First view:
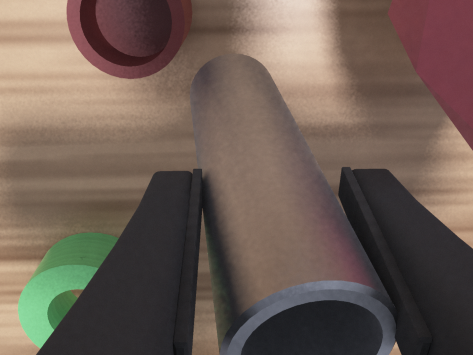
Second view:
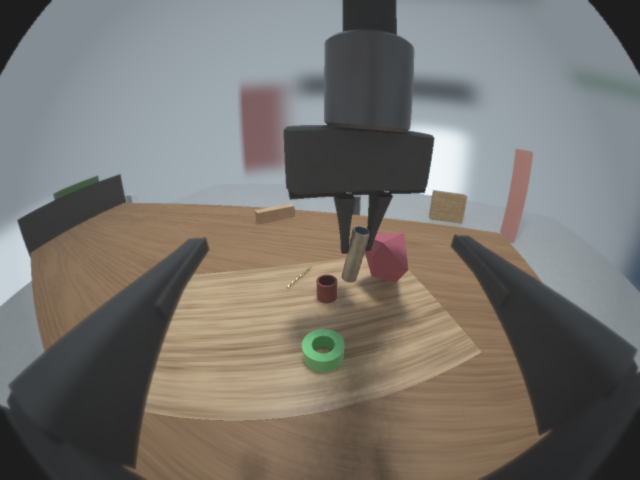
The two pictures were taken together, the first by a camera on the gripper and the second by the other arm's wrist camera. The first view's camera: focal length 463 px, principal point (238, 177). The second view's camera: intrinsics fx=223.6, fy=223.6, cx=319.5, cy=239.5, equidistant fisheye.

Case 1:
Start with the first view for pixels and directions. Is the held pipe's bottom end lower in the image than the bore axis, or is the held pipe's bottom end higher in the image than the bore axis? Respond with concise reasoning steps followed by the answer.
Tip at (232, 95), bore at (126, 20)
Gap along the axis ≈ 10.3 mm
Pushed straight in, it lands at (231, 84)
Its miss has a component of 64.3 px toward the bottom of the picture
Scale that way ≈ 4.75 px/mm
Offset = 64.3 / 4.75 = 13.5 mm
Answer: Lower
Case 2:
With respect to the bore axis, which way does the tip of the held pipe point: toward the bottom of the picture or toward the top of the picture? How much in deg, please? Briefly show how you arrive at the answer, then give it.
Tip at (232, 95)
50 mm back along its center line: (287, 270)
If it were straight, that would be at (239, 213)
The difference has a component of 62.8 px toward the bottom of the picture
At about 7.97 px/mm, that's 62.8 / 7.97 = 7.9 mm
Its rear end leans asin(7.9 / 50) = 9° that way, so its tip points toward the top of the picture
Answer: Up, 9°
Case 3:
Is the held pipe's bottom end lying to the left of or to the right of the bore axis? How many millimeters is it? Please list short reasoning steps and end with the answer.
Tip at (232, 95), bore at (126, 20)
Gap along the axis ≈ 10.3 mm
Pushed straight in, it lands at (231, 84)
Its miss has a component of 102.5 px to the right
Scale that way ≈ 4.65 px/mm
Offset = 102.5 / 4.65 = 22.0 mm
Answer: Right, 22.0 mm
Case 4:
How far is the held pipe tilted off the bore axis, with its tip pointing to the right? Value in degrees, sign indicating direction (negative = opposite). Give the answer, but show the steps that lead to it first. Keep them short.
Tip at (232, 95)
50 mm back along its center line: (287, 270)
If it were straight, that would be at (239, 213)
The difference has a component of 49.9 px to the right
At about 9.27 px/mm, that's 49.9 / 9.27 = 5.4 mm
Its rear end leans asin(5.4 / 50) = 6° that way, so its tip points to the left
Answer: -6
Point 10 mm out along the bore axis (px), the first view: (115, 25)
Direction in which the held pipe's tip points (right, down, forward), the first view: [-0.13, -0.54, 0.83]
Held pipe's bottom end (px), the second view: (349, 277)
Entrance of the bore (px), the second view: (326, 280)
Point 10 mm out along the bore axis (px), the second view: (326, 273)
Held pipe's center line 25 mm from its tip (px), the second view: (353, 259)
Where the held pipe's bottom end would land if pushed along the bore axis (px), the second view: (348, 284)
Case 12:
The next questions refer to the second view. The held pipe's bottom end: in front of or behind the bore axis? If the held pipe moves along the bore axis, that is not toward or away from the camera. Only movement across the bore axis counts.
In front
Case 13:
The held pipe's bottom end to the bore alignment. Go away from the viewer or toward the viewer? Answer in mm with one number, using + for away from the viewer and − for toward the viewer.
6.8
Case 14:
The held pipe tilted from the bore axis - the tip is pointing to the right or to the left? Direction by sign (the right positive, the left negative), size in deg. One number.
-8
